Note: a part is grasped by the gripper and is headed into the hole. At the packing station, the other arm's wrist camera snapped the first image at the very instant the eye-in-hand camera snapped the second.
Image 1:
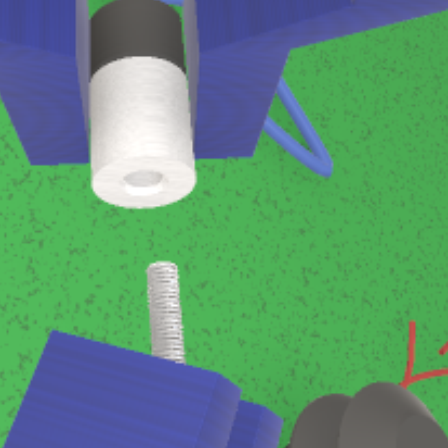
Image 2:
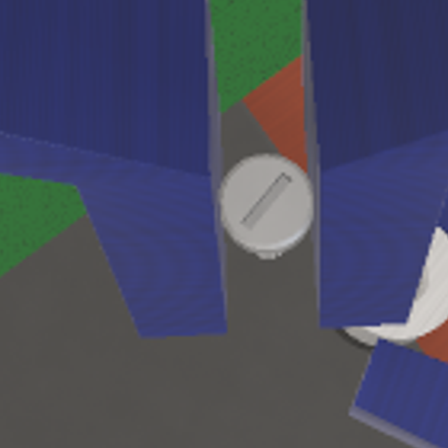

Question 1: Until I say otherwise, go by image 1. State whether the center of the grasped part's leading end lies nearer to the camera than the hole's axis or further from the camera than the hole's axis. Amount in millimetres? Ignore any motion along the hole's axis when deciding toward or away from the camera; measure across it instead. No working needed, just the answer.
12.9 mm further

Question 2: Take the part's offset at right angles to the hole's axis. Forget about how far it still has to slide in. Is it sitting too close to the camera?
No

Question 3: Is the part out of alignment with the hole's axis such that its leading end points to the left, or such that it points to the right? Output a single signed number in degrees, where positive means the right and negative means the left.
-0.5

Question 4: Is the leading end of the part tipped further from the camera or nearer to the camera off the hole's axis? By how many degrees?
1.2° nearer
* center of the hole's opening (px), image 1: (143, 183)
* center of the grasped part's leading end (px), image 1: (161, 267)
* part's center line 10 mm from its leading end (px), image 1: (167, 346)
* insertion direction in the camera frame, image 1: [-0.05, -0.82, 0.57]
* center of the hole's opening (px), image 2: (399, 275)
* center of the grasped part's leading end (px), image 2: (268, 237)
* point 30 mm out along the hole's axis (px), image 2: (441, 233)
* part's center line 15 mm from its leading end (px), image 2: (267, 214)
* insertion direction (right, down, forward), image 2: [-0.01, 0.14, 0.99]
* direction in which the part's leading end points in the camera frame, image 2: [0.02, 0.14, 0.99]
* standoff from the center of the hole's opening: 4.8 mm
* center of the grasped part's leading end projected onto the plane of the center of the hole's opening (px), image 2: (267, 244)
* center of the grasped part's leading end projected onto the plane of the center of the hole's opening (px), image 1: (159, 232)

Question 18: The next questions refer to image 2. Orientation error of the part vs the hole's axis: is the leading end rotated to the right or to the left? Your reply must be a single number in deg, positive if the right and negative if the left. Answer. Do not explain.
1.3

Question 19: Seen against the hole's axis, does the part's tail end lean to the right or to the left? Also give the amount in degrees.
1.3° left

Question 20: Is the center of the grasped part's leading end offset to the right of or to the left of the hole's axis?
left

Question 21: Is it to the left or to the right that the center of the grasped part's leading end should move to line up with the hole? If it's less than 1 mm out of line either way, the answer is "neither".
right
